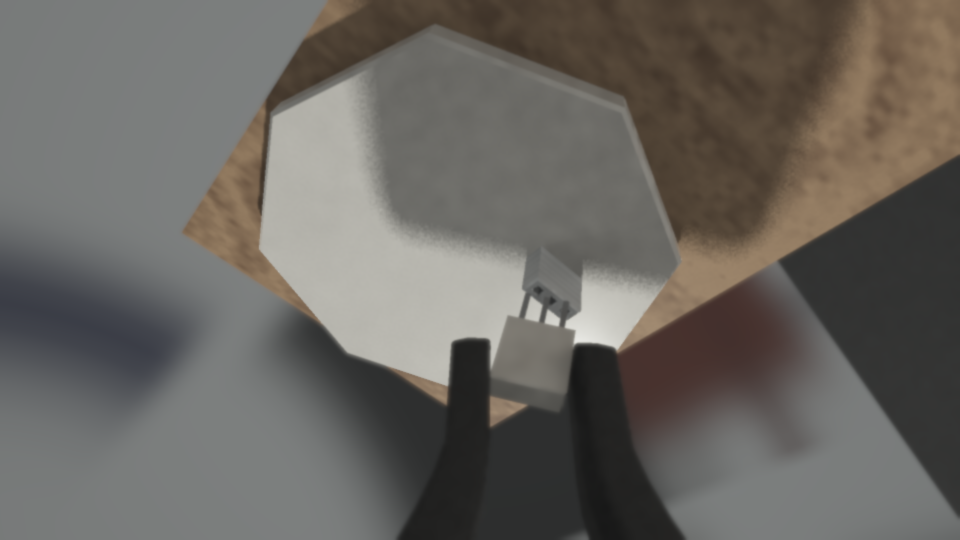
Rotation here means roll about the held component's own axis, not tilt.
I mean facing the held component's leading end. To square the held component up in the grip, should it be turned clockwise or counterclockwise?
Clockwise
